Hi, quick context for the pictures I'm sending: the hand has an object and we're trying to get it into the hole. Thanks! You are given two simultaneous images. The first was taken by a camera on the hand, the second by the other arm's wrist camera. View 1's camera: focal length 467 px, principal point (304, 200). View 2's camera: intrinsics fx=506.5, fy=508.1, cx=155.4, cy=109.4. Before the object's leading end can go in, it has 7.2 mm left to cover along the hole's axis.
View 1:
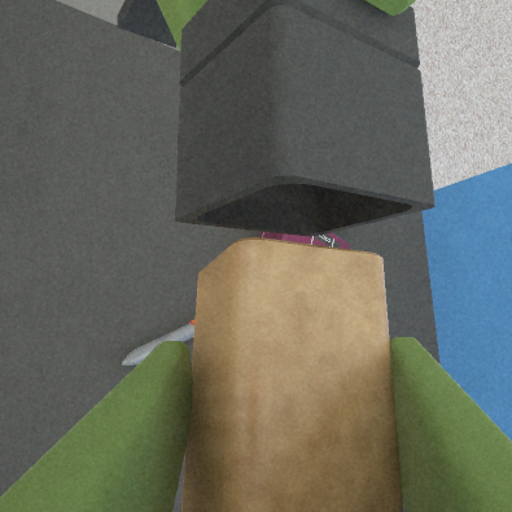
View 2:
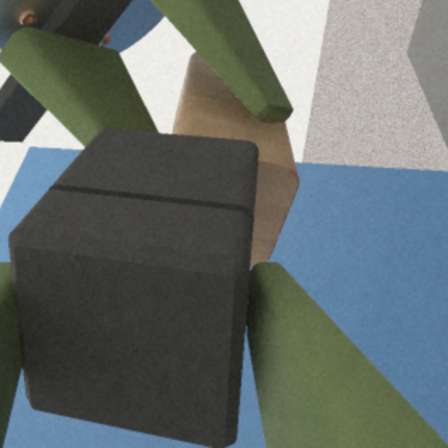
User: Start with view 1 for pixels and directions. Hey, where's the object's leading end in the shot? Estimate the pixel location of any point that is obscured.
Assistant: (286, 264)
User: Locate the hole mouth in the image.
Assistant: (302, 214)
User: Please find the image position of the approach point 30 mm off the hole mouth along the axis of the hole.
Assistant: (308, 408)
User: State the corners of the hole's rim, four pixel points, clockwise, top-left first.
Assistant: (186, 220), (285, 179), (423, 207), (312, 234)
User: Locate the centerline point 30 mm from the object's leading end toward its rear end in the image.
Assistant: (286, 450)
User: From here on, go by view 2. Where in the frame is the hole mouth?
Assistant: (174, 207)
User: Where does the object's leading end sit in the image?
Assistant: (222, 209)
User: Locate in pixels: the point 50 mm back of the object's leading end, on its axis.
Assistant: (223, 109)
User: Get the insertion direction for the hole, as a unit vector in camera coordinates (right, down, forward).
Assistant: [-0.22, 0.33, -0.92]
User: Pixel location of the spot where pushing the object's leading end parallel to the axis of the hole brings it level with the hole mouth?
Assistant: (219, 228)
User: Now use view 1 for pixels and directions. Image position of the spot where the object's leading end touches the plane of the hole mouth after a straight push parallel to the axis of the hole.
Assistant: (285, 225)
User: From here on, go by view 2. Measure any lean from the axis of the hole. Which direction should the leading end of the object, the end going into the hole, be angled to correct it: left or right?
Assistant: left
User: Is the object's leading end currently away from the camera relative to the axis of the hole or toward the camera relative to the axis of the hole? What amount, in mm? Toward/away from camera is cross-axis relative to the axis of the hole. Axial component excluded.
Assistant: Away, 1.6 mm
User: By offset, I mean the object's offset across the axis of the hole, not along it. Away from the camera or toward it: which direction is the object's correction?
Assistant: Toward the camera.
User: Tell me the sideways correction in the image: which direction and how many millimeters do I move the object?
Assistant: Left, 9.9 mm
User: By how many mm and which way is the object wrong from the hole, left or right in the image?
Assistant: 9.9 mm right
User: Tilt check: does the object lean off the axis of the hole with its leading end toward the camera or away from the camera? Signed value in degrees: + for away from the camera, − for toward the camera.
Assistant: 5
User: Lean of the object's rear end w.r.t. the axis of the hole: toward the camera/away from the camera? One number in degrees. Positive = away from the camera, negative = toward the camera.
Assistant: -5
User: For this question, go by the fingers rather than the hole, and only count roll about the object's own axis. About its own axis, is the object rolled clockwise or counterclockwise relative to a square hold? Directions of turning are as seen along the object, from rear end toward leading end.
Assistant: Clockwise
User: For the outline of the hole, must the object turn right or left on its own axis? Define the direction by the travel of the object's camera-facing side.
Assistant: Left
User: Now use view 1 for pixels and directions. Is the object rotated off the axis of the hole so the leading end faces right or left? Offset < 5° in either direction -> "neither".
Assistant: neither
